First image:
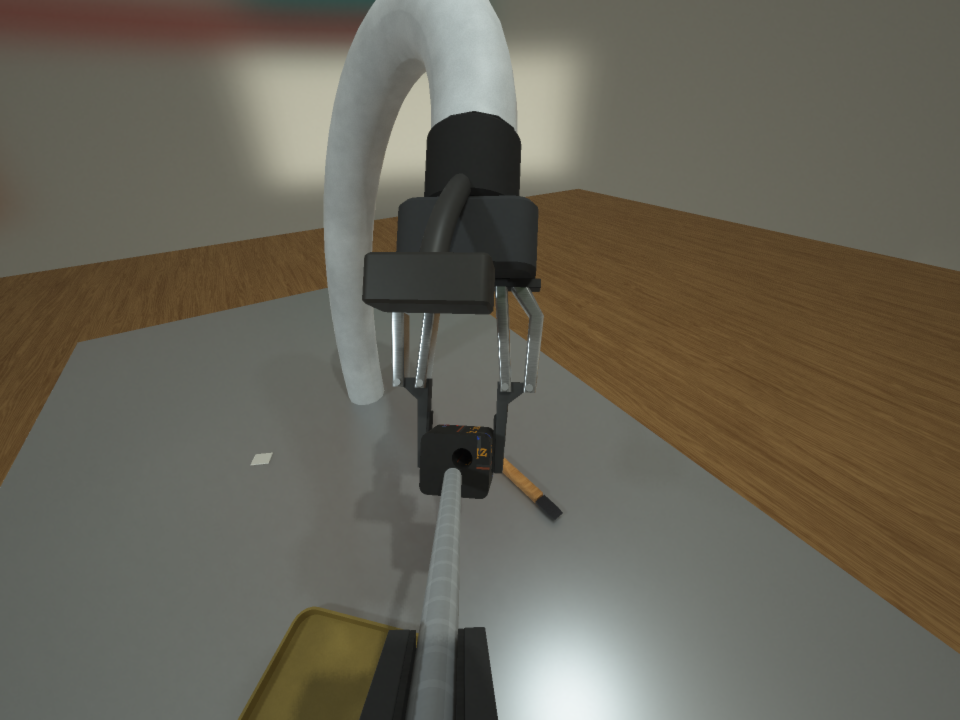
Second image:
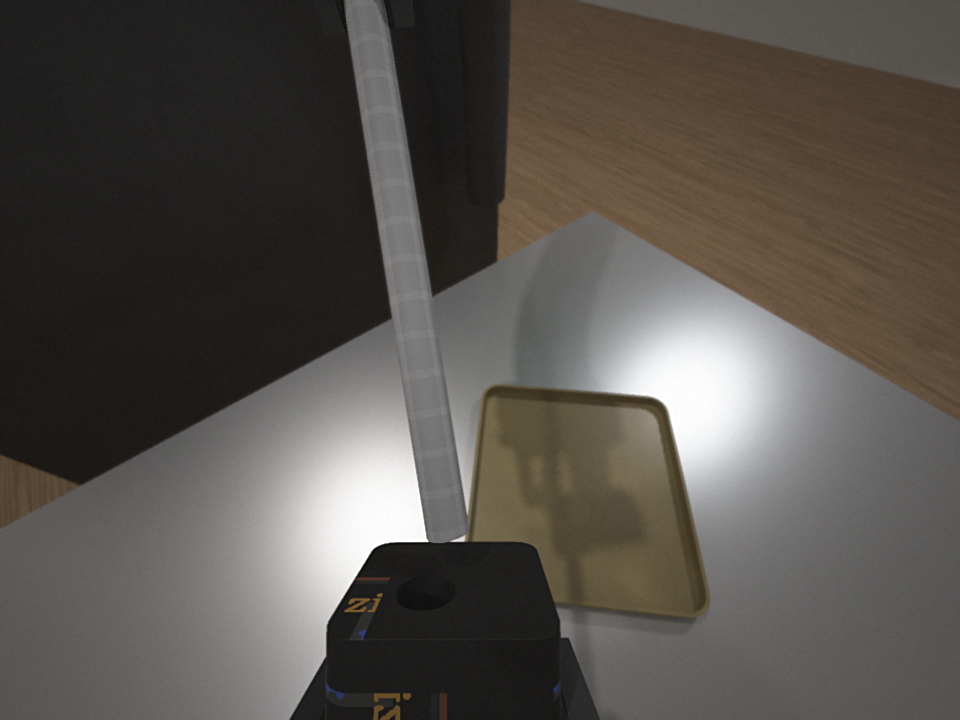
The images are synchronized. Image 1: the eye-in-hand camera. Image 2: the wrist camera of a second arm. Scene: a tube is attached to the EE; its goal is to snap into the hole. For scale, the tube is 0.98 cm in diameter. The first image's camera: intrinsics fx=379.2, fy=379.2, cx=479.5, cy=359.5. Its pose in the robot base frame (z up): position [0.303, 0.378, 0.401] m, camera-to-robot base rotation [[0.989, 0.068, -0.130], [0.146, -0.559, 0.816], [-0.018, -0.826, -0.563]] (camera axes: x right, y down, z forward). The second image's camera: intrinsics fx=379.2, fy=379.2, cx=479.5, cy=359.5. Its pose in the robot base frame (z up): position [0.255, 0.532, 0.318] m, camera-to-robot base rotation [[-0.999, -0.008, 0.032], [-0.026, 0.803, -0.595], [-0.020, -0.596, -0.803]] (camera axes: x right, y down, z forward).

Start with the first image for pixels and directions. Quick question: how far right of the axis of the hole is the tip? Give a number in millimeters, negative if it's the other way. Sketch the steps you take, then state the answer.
Tip at [452, 476], hole at [462, 458]
Gap along the axis ≈ 8.2 mm
Pushed straight in, it lands at [455, 472]
Its miss has a component of 6.7 px left
Scale that way ≈ 1.69 px/mm
Offset = 6.7 / 1.69 = 4.0 mm
=> -4.0

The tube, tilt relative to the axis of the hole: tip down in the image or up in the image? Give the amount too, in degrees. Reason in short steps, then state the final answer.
Tip at [452, 476]
50 mm back along its center line: [449, 514]
If it were straight, that would be at [430, 511]
The difference has a component of 2.8 px down in the image
At about 2.32 px/mm, that's 2.8 / 2.32 = 1.2 mm
Its back end leans asin(1.2 / 50) = 1° that way, so its tip points up in the image
=> 1° up

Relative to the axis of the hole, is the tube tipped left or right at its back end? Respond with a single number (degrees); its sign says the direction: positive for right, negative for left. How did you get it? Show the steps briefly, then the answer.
Tip at [452, 476]
50 mm back along its center line: [449, 514]
If it were straight, that would be at [430, 511]
The difference has a component of 18.5 px right
At about 2.27 px/mm, that's 18.5 / 2.27 = 8.1 mm
Its back end leans asin(8.1 / 50) = 9° that way, so its tip points left
=> +9

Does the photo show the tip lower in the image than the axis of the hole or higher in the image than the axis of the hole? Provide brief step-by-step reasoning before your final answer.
Tip at [452, 476], hole at [462, 458]
Gap along the axis ≈ 8.2 mm
Pushed straight in, it lands at [455, 472]
Its miss has a component of 13.9 px down in the image
Scale that way ≈ 1.72 px/mm
Offset = 13.9 / 1.72 = 8.1 mm
=> Lower
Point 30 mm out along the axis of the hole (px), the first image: [452, 473]
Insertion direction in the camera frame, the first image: [0.12, 0.01, 0.99]
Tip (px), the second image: [447, 532]
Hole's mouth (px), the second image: [426, 591]
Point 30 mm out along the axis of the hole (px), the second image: [426, 441]
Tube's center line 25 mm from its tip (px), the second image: [430, 421]
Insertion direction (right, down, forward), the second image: [0.00, 1.00, -0.04]
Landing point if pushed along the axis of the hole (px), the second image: [447, 570]
